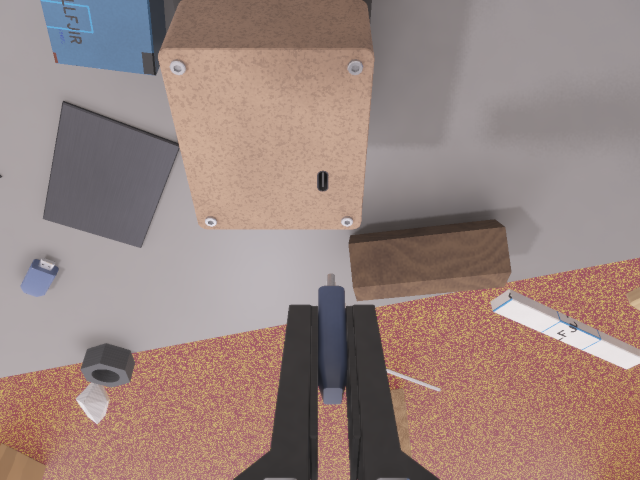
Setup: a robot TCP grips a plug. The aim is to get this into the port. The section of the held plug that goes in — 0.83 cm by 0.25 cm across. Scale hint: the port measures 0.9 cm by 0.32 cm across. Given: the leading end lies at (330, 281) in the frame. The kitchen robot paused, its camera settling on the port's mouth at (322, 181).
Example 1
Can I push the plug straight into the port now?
Not yet. Move the plug 2 mm to the left and 3 mm nearer to the camera. Then slide it straight in.
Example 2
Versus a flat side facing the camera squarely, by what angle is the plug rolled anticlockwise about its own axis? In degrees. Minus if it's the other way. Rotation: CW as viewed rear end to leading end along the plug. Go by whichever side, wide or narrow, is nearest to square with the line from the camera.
-1
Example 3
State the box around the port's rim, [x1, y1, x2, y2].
[318, 171, 327, 190]
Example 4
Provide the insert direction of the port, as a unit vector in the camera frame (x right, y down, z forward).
[0.00, -0.74, 0.67]
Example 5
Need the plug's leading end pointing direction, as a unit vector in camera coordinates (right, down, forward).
[0.00, -0.74, 0.67]
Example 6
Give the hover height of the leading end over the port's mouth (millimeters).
42
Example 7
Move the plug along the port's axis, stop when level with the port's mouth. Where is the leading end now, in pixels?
(329, 188)
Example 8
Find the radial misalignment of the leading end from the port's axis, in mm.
4
